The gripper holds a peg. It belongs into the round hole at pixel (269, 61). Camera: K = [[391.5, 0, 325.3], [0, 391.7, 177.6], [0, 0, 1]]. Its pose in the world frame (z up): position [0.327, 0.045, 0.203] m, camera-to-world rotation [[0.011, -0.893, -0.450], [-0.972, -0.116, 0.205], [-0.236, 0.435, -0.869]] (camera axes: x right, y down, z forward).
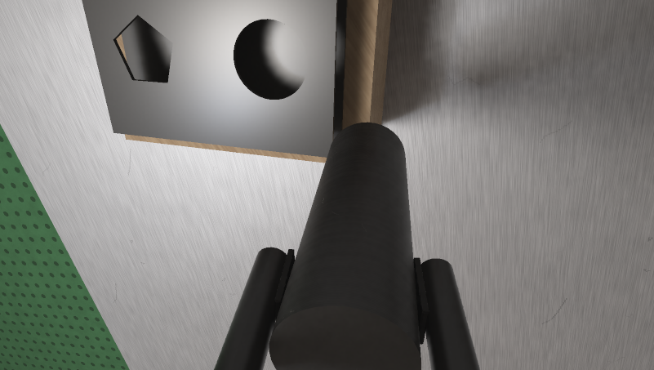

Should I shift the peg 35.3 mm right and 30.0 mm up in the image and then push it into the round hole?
Not yet. That move goes the wrong way. Swing the peg's back end 5 degrees left and 3 degrees up in the image, pivoting on its tip. Move the peg 35.3 mm left and 30.0 mm up in the image. Then slide it straight in.
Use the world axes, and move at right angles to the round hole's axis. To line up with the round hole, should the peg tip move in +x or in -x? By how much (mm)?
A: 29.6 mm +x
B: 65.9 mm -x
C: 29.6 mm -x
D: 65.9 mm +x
A
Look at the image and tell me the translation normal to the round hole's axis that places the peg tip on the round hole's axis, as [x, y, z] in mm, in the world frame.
[29.6, 35.7, 0.0]
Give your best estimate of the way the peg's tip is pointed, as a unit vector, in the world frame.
[0.05, 0.10, -0.99]
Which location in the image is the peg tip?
(366, 158)
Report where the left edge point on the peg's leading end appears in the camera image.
(329, 156)
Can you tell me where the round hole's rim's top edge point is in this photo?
(267, 19)
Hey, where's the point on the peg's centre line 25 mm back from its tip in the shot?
(362, 196)
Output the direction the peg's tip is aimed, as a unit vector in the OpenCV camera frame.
[0.14, -0.49, 0.86]
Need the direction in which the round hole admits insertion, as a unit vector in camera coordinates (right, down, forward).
[0.24, -0.43, 0.87]
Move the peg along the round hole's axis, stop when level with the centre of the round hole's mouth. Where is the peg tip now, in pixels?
(368, 152)
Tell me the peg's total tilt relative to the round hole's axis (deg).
6 degrees
